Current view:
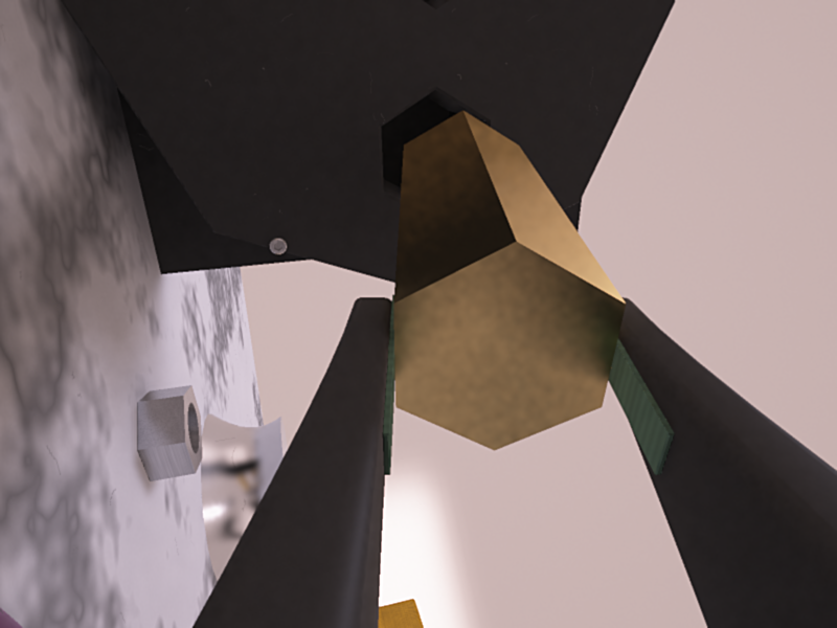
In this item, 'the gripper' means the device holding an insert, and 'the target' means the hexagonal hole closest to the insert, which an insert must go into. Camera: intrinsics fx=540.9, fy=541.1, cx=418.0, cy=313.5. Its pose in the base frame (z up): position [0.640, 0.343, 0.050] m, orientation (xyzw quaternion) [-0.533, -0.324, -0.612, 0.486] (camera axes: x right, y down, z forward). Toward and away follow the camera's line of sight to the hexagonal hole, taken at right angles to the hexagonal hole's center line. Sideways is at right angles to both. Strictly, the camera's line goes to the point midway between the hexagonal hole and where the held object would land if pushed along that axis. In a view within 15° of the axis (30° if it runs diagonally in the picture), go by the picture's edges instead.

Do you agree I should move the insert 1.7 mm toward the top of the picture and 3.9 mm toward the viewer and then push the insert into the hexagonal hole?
Not yet. Tilt the insert's rear end 12° toward the top of the picture and 10° away from the viewer, pivoting on its tip. Then make that move, and push it straight in.
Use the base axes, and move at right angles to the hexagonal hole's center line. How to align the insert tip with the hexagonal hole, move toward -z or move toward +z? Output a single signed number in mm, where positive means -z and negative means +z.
2.4
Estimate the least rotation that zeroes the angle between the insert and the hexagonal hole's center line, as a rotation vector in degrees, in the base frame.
[-14, -2, -5]
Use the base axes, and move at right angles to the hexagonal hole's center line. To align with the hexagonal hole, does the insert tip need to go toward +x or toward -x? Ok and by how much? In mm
-x, 3.5 mm
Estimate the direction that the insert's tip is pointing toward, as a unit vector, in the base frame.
[-0.19, 0.95, 0.25]
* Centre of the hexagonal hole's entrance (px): (435,157)
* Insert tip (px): (460,178)
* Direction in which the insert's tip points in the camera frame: [-0.01, -0.51, 0.86]
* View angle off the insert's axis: 17°
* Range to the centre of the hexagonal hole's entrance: 18.8 cm
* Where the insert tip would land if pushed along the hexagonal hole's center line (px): (442,167)
